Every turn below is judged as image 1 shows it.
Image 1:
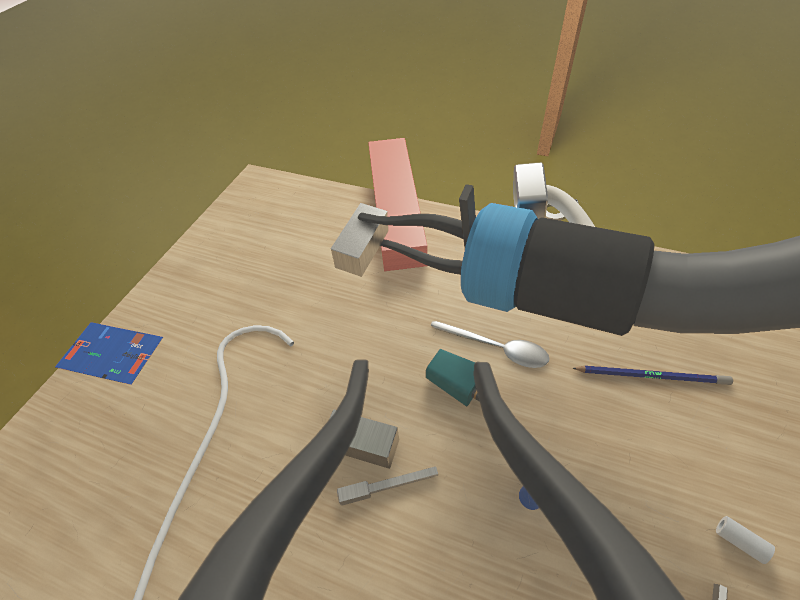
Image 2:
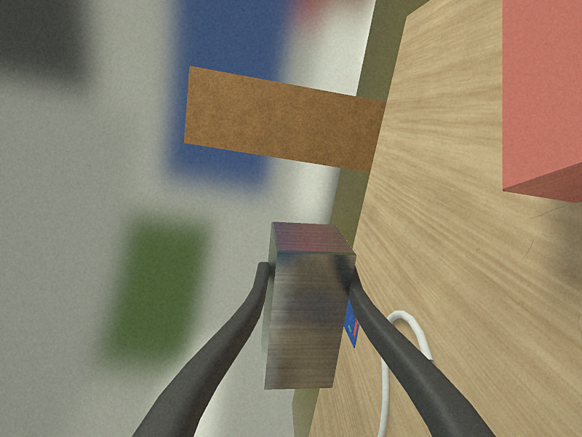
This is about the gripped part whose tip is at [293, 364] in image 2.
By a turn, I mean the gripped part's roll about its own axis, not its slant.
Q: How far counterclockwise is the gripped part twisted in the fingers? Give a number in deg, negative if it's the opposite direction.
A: -8
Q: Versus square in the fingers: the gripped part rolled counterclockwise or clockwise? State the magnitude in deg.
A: Clockwise, 8°
